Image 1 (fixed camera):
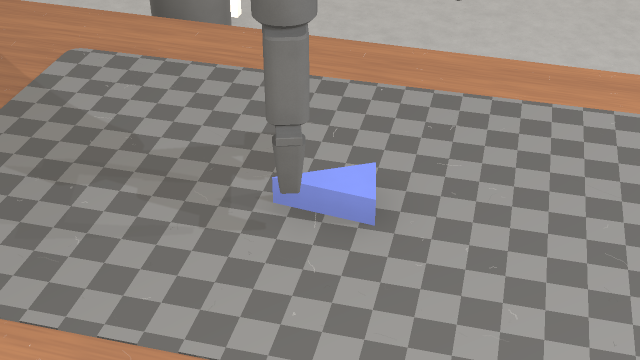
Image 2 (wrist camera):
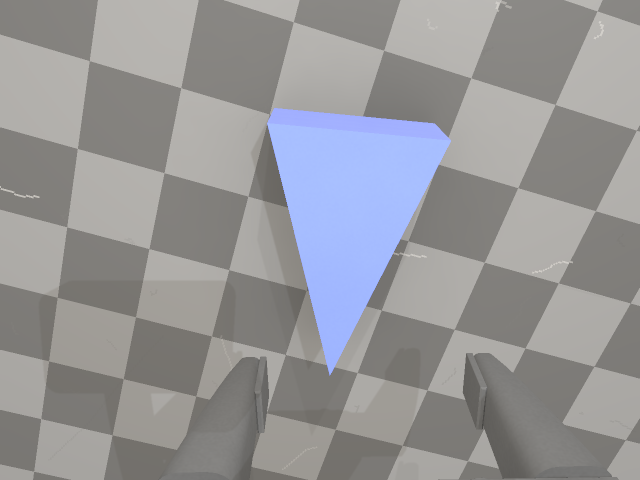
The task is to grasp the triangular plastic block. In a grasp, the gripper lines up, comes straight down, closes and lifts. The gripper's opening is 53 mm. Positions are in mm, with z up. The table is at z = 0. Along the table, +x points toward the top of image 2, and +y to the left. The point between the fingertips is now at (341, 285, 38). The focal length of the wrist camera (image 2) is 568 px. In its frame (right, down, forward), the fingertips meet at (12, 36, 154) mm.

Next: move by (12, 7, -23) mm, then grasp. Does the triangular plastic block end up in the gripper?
Yes

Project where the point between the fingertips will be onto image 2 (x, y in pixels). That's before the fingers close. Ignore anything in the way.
(338, 295)

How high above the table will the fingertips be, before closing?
15 mm

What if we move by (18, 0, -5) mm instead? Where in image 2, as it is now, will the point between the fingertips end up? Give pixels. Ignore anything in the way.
(366, 306)
